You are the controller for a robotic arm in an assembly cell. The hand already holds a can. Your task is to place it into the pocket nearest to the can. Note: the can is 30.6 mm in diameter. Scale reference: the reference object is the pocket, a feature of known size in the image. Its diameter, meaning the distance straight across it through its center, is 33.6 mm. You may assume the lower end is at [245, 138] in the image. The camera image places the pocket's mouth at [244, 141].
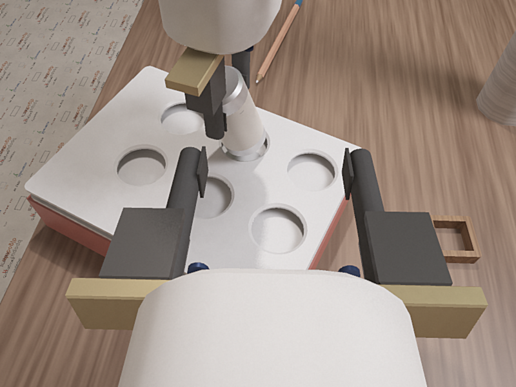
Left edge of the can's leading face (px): [227, 141]
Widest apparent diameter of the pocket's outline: 46 px
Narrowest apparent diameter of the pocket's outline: 35 px
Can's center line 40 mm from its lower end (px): [227, 104]
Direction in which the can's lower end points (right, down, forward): [0.26, 0.43, 0.87]
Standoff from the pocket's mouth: 7.9 mm
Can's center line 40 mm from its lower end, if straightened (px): [245, 96]
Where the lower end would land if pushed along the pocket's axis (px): [245, 146]
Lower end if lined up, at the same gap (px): [244, 134]
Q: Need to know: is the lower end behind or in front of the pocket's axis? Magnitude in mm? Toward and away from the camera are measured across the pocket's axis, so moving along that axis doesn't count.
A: In front, 4.2 mm
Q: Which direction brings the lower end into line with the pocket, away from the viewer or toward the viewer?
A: Away
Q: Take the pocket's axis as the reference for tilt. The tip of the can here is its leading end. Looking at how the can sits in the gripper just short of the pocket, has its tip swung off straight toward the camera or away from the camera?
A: Its tip has swung 8° away from the camera.
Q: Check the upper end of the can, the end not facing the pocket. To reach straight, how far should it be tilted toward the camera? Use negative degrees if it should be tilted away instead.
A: -8°
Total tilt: 18 degrees
